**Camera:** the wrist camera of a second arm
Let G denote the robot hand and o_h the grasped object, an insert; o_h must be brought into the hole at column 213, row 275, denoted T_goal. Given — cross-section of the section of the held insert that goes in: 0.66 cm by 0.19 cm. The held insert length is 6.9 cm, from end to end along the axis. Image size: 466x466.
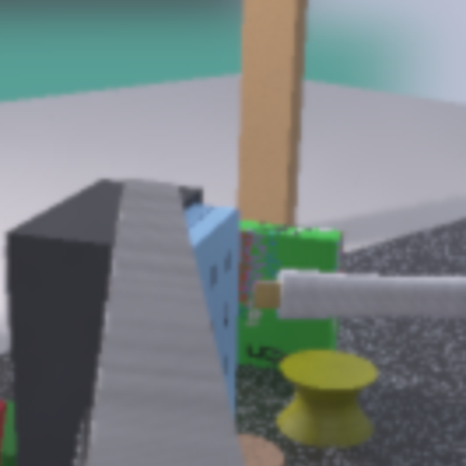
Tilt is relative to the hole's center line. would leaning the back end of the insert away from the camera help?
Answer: no
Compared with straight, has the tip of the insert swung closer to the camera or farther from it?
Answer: closer
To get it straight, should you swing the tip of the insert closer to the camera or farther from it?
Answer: farther
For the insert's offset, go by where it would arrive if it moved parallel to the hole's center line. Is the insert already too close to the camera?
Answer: Yes
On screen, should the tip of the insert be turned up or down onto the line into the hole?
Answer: up
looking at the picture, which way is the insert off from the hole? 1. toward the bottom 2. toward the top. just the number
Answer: 1
